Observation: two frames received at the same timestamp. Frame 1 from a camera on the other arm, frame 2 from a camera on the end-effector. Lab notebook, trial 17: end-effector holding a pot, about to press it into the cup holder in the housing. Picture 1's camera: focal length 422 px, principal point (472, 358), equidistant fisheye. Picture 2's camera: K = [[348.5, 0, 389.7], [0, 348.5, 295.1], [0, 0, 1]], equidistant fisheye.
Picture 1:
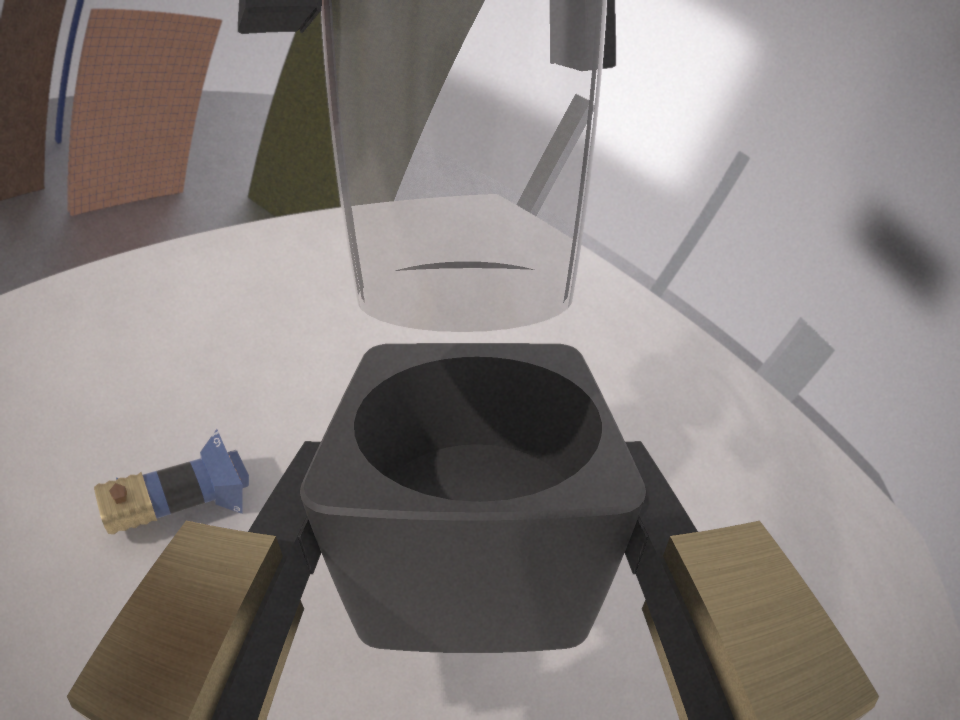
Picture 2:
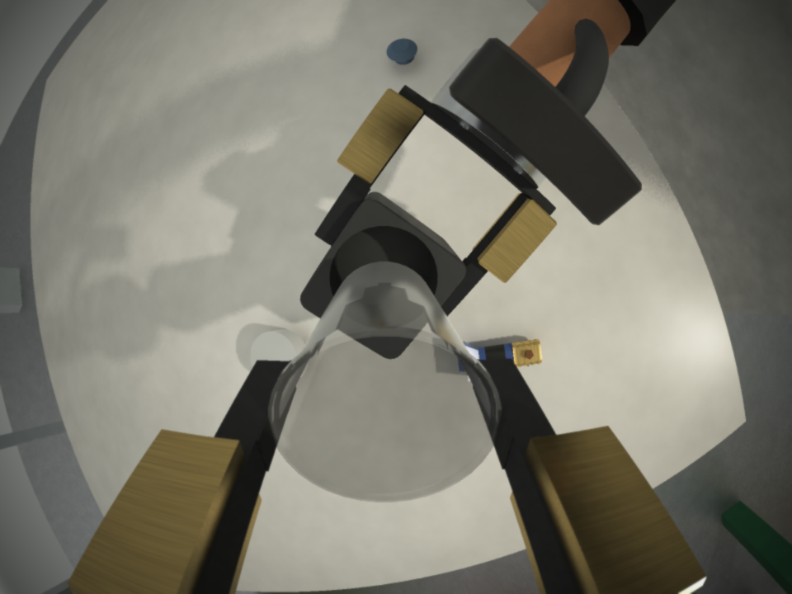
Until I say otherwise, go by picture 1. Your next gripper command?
It's lined up and straight, so guide it straight in.
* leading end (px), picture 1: (464, 289)
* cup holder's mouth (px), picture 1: (478, 411)
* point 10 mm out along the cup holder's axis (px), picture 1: (478, 374)
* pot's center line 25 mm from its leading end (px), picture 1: (464, 172)
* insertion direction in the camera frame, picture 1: [0.00, 0.89, 0.45]
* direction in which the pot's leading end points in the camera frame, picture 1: [0.00, 0.89, 0.45]
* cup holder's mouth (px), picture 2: (383, 279)
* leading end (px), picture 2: (384, 309)
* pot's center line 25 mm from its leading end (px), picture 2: (384, 334)
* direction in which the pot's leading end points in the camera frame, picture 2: [-0.02, -0.36, 0.93]
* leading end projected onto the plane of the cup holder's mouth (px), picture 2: (383, 288)
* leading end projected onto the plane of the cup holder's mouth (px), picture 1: (465, 402)
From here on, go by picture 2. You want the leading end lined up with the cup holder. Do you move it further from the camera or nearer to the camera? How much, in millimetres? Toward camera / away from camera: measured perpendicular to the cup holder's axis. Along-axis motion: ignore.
5 mm nearer
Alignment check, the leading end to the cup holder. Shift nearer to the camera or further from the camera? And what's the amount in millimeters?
5 mm nearer
